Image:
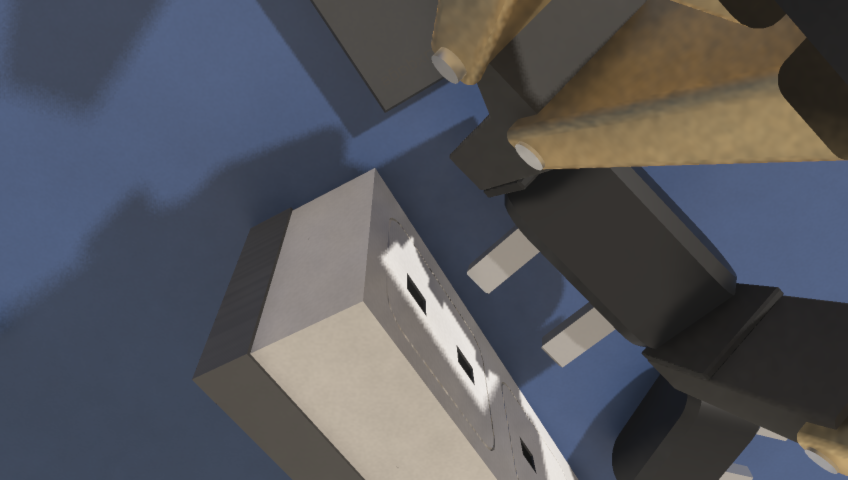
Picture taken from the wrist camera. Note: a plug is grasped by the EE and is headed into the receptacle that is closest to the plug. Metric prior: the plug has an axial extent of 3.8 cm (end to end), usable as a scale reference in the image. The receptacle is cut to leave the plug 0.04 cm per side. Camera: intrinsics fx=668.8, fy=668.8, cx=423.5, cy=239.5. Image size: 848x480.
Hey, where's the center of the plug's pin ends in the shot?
(514, 317)

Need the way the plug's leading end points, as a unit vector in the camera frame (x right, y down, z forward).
[-0.68, 0.62, 0.38]

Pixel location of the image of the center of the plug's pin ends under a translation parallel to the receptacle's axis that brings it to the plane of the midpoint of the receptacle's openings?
(449, 345)

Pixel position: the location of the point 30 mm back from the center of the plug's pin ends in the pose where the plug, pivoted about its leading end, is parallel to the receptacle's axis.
(653, 257)

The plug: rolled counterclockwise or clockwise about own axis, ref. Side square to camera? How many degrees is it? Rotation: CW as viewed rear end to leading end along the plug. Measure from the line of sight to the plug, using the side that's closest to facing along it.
counterclockwise, 18°

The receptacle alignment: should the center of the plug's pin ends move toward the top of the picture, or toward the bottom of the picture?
up

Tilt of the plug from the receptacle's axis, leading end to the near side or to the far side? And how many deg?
far side, 12°

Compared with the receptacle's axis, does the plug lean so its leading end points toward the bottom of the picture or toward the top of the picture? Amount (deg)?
down, 14°

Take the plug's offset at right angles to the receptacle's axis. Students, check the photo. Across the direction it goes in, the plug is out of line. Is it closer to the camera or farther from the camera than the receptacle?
Farther

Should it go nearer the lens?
Yes

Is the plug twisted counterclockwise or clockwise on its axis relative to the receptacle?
clockwise

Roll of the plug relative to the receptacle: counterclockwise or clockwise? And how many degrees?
clockwise, 16°
